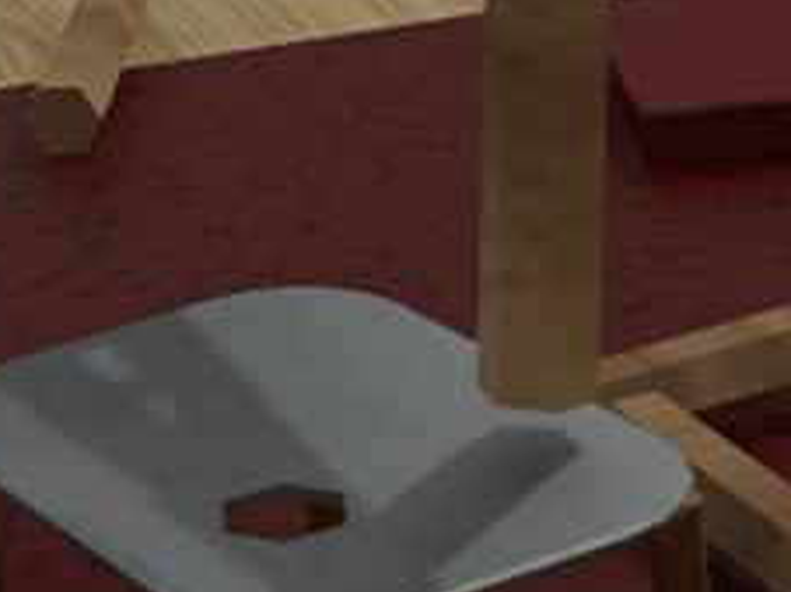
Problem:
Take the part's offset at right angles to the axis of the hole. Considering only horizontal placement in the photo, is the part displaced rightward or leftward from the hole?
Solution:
It's displaced rightward.
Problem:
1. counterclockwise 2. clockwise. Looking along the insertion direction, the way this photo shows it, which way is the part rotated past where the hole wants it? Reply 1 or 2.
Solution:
1
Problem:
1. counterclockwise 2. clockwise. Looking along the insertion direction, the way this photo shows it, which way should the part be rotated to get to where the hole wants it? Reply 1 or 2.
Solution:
2
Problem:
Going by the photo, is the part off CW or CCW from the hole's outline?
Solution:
It's off 15° CCW.
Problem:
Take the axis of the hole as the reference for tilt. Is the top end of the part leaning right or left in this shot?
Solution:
Right.
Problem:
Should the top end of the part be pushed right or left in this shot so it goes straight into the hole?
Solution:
Left.
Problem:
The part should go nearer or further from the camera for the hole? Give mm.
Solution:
Nearer, 13.2 mm.
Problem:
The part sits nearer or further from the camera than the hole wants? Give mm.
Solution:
Further, 13.2 mm.
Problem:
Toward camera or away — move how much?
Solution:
13.2 mm toward the camera.
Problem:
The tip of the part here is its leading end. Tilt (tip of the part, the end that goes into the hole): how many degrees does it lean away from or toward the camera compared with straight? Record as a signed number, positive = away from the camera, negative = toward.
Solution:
-5°
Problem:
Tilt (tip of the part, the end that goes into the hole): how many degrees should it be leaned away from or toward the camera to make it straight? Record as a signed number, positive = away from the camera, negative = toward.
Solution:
5°
